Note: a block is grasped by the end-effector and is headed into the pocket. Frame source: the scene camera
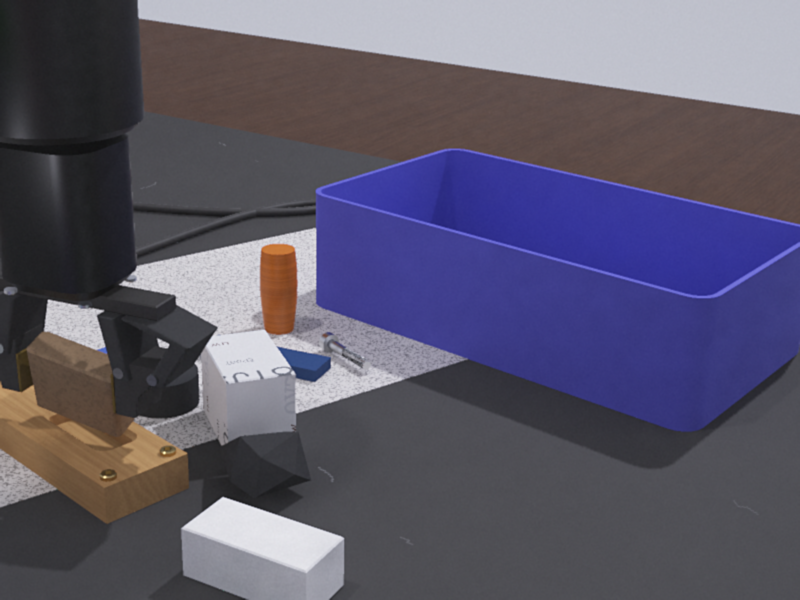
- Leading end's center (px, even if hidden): [85, 412]
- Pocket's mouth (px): [89, 425]
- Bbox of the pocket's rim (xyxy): [45, 402, 135, 450]
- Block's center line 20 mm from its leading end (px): [80, 379]
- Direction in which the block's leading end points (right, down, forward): [-0.07, 0.73, 0.68]
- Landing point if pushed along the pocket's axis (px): [86, 423]
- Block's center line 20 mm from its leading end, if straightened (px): [82, 368]
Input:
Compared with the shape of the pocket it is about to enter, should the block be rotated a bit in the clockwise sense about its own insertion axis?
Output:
Yes
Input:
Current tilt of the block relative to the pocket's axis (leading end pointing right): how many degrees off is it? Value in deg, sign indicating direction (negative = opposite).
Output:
2.7
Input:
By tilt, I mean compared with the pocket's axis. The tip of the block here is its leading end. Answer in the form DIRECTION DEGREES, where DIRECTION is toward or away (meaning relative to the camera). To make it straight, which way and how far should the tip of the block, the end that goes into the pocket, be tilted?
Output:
toward 20.7
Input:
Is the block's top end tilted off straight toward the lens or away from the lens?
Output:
Toward the lens, 20.7 degrees.
